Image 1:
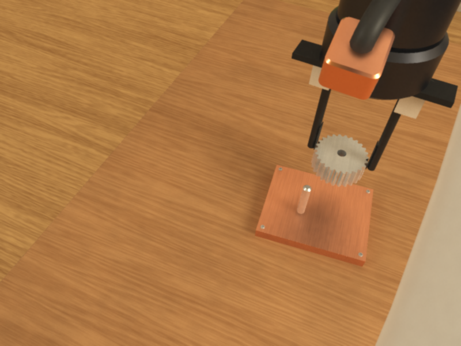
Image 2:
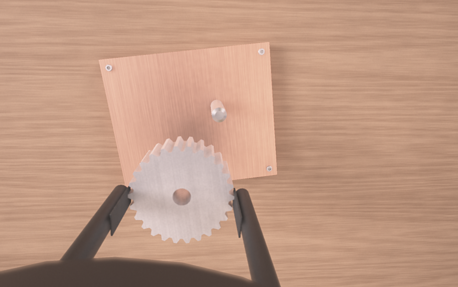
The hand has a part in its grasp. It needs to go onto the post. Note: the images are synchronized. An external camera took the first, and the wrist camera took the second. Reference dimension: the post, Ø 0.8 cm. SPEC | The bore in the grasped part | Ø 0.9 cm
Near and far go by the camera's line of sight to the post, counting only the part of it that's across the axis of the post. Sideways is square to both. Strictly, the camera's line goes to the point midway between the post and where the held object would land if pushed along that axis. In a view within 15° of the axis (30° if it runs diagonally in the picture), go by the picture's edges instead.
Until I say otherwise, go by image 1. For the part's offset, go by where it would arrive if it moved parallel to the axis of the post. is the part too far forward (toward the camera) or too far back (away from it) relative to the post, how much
too far back, 35.7 mm
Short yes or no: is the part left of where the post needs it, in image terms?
No
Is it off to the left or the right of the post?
right
